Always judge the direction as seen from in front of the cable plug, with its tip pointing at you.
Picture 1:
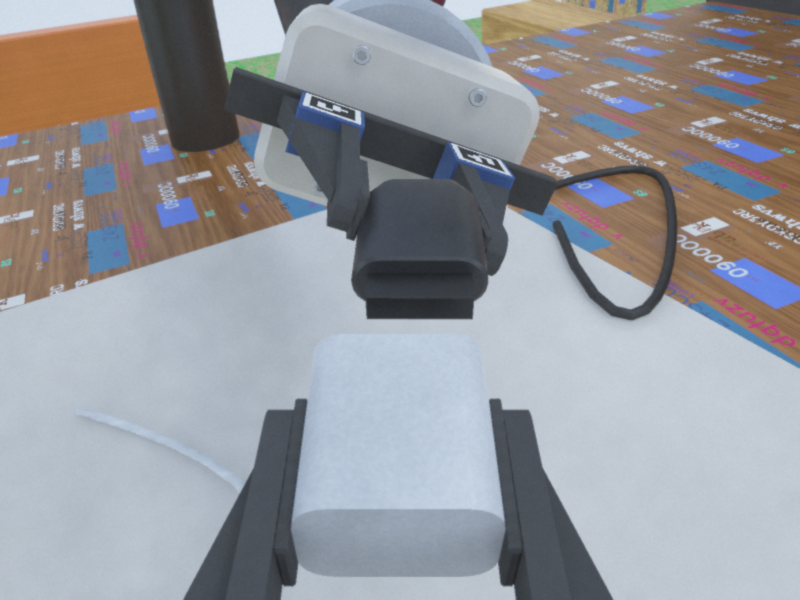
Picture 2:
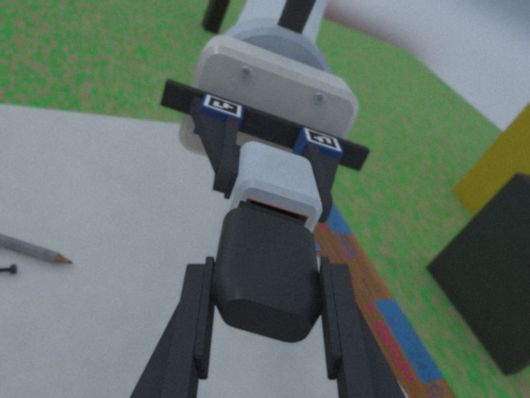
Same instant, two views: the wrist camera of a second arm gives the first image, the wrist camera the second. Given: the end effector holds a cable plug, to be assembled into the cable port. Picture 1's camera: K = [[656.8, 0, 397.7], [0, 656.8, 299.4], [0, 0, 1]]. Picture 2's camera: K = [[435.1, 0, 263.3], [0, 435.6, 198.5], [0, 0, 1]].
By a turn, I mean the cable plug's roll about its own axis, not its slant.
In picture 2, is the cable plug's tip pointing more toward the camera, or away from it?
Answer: Away

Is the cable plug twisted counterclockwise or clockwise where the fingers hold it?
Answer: Counterclockwise

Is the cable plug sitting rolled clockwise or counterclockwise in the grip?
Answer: Counterclockwise

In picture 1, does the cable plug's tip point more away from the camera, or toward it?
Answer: Toward
